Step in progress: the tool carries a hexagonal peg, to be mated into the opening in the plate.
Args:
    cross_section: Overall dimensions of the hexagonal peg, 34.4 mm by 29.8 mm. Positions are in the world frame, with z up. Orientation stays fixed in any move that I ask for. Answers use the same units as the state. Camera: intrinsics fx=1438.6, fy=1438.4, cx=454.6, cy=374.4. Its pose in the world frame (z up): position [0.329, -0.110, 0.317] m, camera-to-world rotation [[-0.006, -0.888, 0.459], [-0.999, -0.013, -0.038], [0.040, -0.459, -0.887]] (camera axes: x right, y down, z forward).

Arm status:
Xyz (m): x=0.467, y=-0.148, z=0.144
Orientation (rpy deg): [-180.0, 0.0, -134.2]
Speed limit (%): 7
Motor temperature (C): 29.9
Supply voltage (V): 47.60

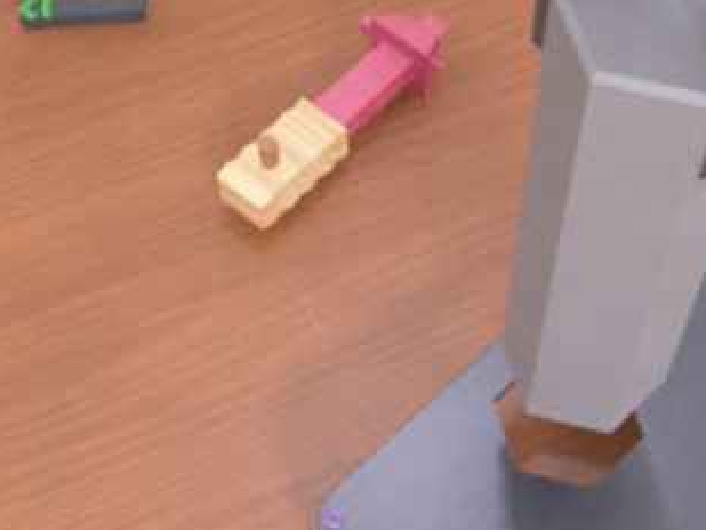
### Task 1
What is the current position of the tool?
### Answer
x=0.467, y=-0.148, z=0.144
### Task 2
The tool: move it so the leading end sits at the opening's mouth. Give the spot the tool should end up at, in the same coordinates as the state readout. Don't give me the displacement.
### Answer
x=0.467, y=-0.148, z=0.117
